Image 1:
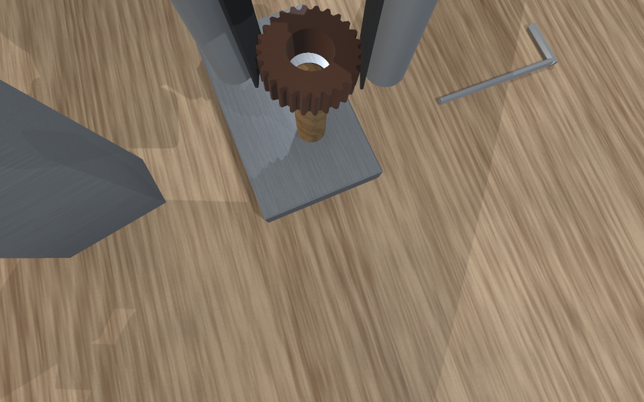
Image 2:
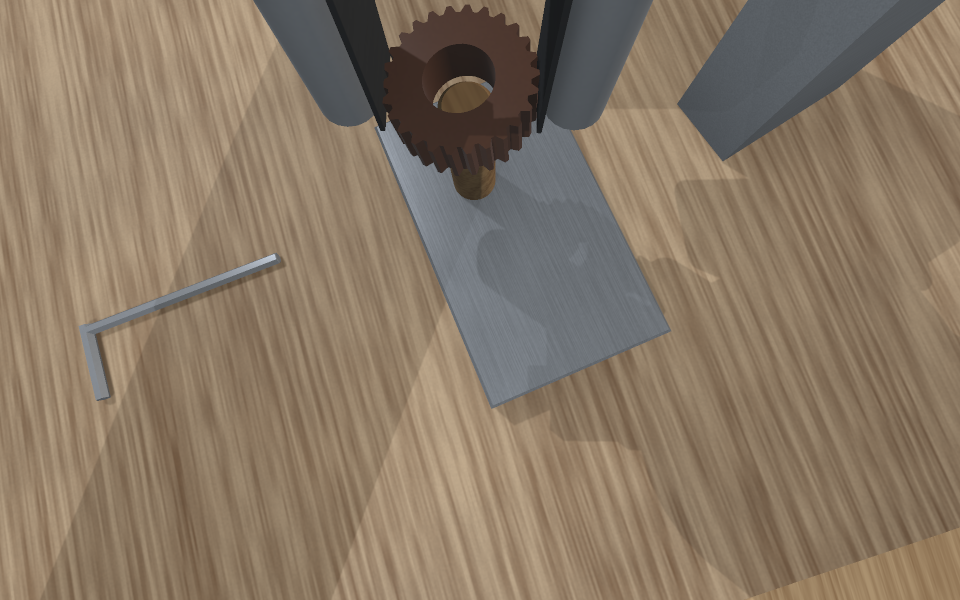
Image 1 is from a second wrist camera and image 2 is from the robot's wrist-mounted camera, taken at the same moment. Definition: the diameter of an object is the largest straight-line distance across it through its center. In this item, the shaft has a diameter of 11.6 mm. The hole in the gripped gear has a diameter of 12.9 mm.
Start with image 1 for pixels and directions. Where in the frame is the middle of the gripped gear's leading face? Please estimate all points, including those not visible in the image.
(309, 71)
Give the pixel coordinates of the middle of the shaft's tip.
(309, 78)
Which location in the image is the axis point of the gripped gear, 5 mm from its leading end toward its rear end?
(309, 59)
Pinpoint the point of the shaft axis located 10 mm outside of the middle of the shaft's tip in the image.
(308, 54)
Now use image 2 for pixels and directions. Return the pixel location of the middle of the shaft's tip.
(465, 104)
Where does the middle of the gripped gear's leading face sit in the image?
(465, 106)
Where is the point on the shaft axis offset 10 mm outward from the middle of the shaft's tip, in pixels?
(461, 70)
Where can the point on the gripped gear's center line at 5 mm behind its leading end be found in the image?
(461, 91)
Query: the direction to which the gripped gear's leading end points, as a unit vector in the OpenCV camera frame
[0.10, 0.12, 0.99]
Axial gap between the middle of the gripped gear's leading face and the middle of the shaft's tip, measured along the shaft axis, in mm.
1.1 mm
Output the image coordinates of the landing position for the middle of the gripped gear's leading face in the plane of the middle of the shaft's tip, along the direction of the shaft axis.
(465, 110)
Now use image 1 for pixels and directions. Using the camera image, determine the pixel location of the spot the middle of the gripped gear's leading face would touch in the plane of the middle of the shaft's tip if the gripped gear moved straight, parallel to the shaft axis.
(309, 74)
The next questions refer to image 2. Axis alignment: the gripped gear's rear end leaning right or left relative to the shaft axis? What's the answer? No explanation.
left
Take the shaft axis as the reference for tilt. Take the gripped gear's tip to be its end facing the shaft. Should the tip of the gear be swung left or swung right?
It should be swung left.
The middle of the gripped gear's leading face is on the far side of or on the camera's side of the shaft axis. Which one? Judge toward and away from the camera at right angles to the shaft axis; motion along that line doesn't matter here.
camera's side
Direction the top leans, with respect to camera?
Toward the camera.
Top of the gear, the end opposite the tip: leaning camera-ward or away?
Camera-ward
